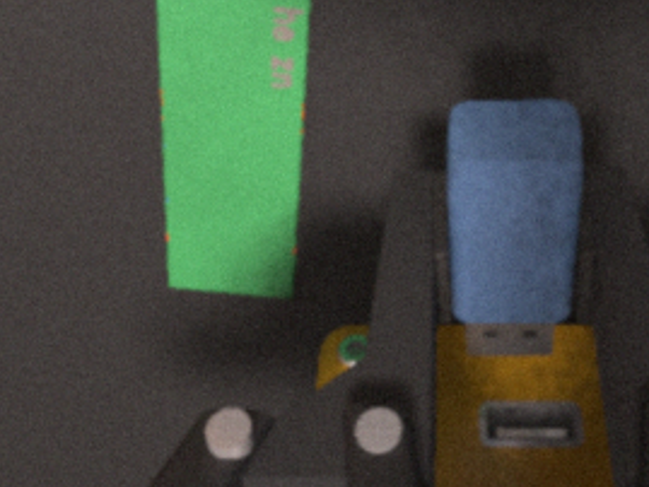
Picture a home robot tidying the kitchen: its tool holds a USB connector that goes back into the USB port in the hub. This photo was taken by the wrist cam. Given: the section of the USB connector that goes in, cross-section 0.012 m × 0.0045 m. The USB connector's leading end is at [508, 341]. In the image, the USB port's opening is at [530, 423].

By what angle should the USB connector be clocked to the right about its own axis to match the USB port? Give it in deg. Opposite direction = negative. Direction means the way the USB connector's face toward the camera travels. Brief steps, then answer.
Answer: Across its tip, its midline runs from [466, 341] to [551, 341]
Matched to the USB port, that would run from [466, 341] to [551, 341]
So it's rolled about 0°
So: 0
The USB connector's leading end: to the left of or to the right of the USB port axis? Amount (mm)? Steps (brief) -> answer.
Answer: Tip at [508, 341], USB port at [530, 423]
Gap along the axis ≈ 9.0 mm
Pushed straight in, it lands at [508, 380]
Its miss has a component of 22.4 px to the left
Scale that way ≈ 7.04 px/mm
Offset = 22.4 / 7.04 = 3.2 mm
So: left, 3.2 mm
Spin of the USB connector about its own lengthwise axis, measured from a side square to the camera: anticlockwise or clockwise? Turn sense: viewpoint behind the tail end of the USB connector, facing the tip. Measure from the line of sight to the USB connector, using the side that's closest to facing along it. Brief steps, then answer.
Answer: Across its tip, its midline runs from [466, 341] to [551, 341]
Square to the camera, that would run from [466, 338] to [551, 344]
So it's rolled about 4° anticlockwise
So: anticlockwise
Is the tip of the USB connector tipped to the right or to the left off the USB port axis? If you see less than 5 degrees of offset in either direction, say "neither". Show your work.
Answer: Tip at [508, 341]
30 mm back along its center line: [512, 212]
If it were straight, that would be at [508, 191]
The difference has a component of 4.0 px to the right
At about 8.07 px/mm, that's 4.0 / 8.07 = 0.5 mm
Its tail end leans asin(0.5 / 30) = 1° that way, so its tip points to the left
So: neither
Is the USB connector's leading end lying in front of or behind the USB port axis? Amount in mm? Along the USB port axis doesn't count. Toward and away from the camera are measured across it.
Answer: behind, 6.8 mm
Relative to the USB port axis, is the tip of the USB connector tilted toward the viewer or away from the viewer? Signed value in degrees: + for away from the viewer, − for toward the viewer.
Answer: 6
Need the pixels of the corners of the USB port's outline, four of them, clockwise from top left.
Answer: [485, 407], [574, 408], [577, 440], [486, 440]
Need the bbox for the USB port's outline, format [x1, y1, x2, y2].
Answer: [485, 407, 577, 440]
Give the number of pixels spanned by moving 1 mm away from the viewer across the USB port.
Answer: 6.5
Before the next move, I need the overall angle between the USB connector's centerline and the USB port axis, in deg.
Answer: 6 degrees
